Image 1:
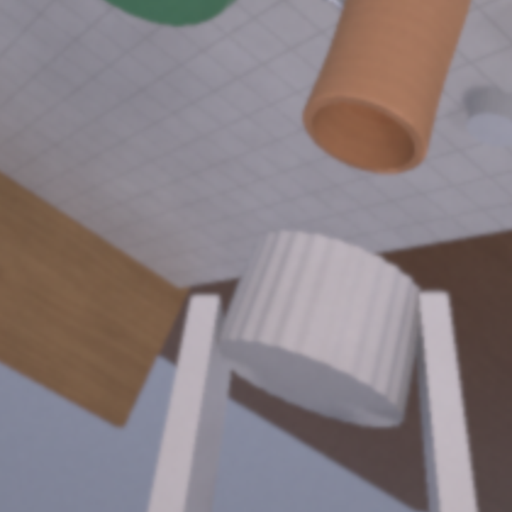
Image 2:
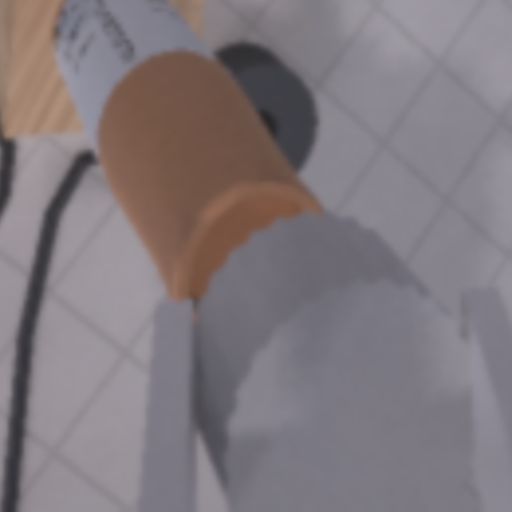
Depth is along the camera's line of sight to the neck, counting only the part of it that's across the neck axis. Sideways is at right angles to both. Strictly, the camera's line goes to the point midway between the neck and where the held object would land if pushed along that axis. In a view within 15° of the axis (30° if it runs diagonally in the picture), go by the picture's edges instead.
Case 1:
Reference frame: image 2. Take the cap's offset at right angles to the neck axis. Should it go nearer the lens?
No
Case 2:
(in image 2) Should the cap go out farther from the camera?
Yes
